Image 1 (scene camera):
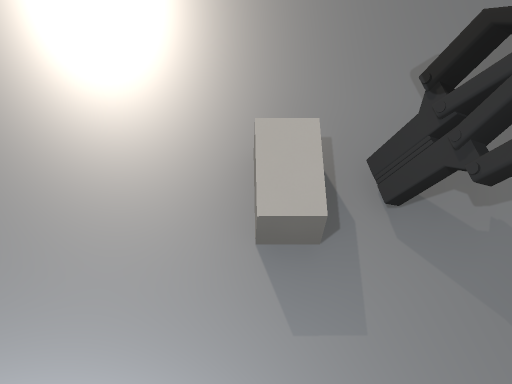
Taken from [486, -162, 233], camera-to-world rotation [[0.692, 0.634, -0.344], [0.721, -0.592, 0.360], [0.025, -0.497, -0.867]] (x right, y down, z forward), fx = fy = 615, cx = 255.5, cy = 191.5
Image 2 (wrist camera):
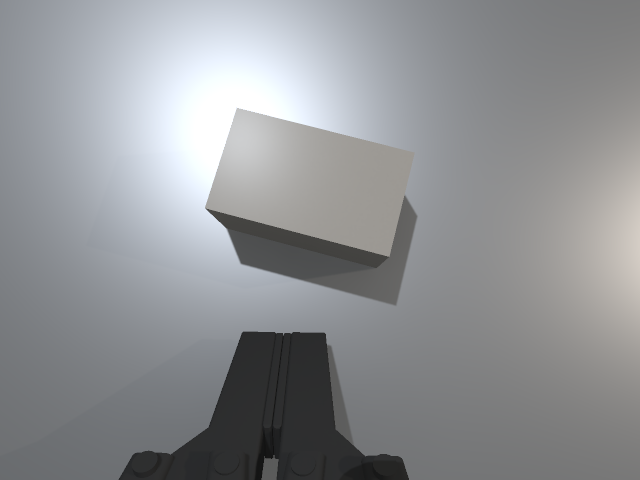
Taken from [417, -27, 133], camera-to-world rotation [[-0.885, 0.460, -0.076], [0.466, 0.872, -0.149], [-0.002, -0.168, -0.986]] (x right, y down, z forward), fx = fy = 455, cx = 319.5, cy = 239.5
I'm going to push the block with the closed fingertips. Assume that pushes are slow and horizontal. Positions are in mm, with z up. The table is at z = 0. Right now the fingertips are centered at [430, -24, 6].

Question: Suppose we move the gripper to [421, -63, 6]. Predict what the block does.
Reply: It slides, and turns clockwise by about 25° (seen from above).
